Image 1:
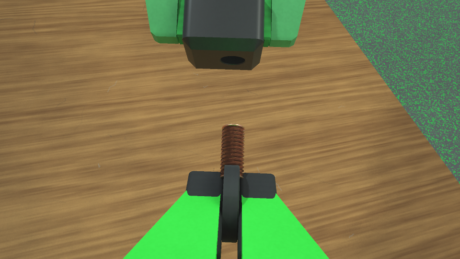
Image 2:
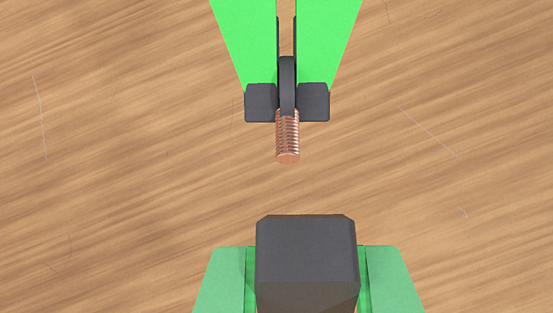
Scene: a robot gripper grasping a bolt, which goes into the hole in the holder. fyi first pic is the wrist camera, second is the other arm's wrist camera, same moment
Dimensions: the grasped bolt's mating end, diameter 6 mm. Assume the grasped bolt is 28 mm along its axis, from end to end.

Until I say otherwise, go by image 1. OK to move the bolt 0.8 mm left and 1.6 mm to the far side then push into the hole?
No. Swing the bolt's back end 9° to the far side, pivoting on its tip. Then make that move, and guide it straight in.
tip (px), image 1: (233, 127)
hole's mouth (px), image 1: (232, 60)
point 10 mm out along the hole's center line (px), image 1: (231, 97)
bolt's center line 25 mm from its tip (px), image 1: (230, 227)
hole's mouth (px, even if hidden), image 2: (292, 230)
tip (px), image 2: (287, 159)
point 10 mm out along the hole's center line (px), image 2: (291, 192)
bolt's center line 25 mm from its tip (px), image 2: (286, 73)
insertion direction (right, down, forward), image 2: [0.00, 0.80, -0.60]
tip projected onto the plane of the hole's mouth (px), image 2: (288, 227)
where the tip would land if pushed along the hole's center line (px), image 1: (235, 58)
